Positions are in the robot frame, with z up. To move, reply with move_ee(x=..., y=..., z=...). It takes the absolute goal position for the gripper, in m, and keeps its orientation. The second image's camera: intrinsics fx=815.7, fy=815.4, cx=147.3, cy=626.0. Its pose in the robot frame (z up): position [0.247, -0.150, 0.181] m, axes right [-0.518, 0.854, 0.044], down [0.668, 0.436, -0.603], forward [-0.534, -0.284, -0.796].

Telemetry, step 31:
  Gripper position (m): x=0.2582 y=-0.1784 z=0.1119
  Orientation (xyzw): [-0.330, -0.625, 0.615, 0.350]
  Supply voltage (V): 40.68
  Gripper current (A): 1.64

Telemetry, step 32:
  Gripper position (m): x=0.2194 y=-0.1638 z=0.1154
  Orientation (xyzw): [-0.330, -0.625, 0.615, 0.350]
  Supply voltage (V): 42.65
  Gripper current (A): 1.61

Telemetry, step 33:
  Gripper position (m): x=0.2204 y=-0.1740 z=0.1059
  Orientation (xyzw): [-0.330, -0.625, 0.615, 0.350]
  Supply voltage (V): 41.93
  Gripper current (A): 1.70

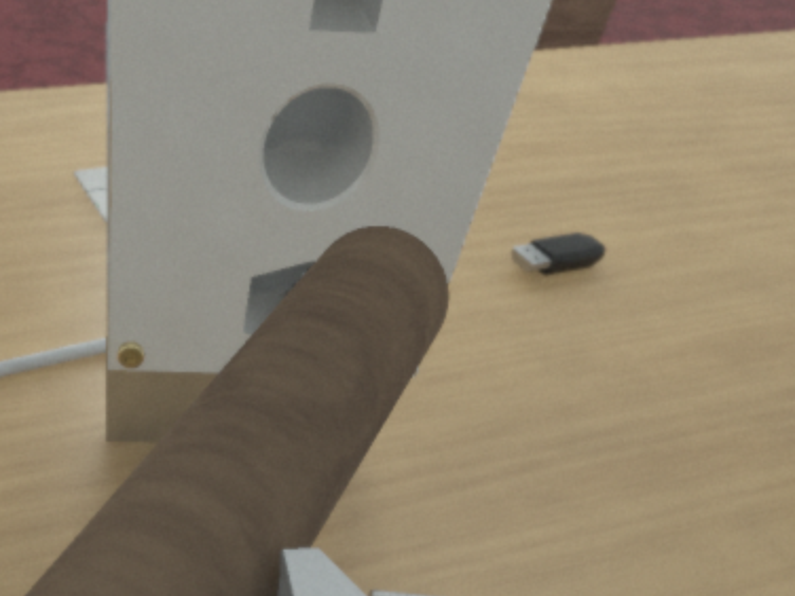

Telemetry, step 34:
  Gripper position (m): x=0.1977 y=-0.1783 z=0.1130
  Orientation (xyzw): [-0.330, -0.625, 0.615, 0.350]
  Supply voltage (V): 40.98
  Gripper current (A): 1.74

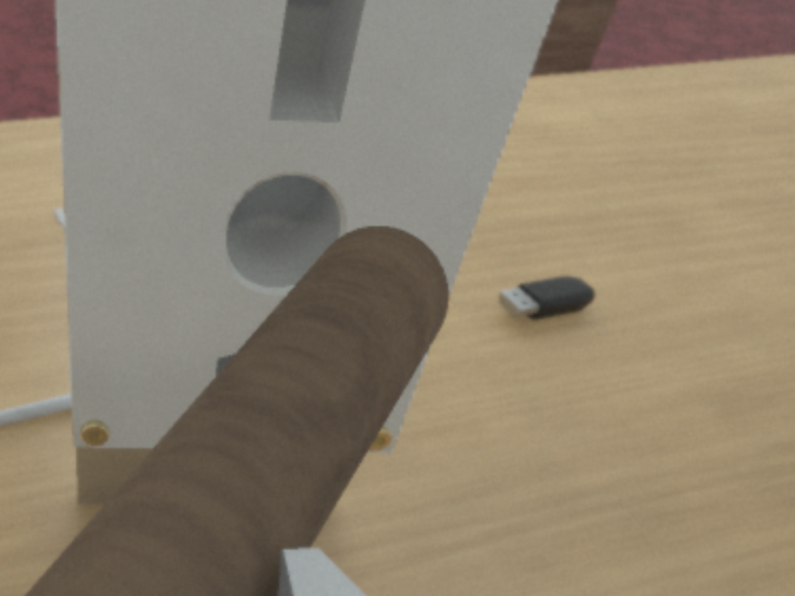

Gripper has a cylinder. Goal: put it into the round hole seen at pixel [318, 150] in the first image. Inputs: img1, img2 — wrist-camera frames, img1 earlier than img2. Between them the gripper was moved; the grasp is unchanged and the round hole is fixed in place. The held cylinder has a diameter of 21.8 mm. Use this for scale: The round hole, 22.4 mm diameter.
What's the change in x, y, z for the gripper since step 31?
x=-0.0605 y=0.0001 z=0.0011
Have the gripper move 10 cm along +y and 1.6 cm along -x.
move_ee(x=0.1817, y=-0.0783, z=0.1130)
